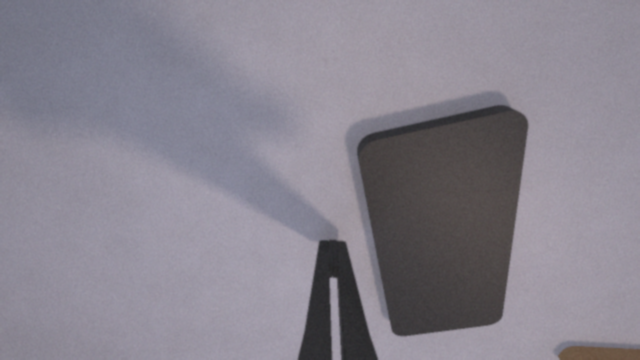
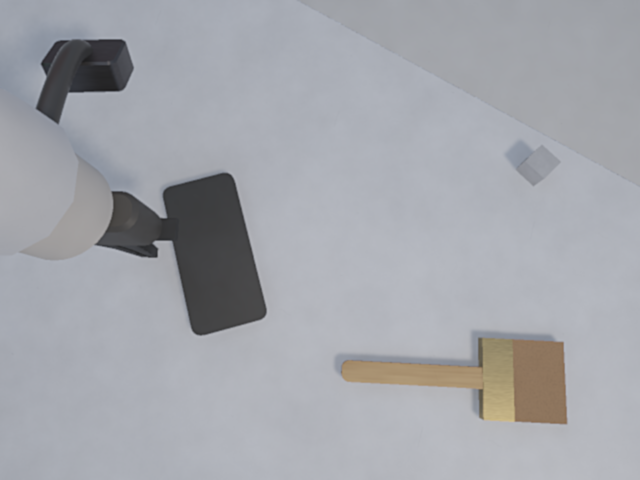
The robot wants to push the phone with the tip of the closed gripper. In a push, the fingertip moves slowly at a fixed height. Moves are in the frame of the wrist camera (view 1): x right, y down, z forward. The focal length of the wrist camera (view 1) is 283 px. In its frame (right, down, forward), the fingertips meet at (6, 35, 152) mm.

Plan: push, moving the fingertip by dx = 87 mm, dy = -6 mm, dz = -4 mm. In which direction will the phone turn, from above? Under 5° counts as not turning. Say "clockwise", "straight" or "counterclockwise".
clockwise

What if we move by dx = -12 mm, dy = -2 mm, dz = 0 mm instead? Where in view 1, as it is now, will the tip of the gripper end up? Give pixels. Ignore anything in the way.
(310, 242)

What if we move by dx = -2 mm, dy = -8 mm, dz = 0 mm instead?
(327, 230)
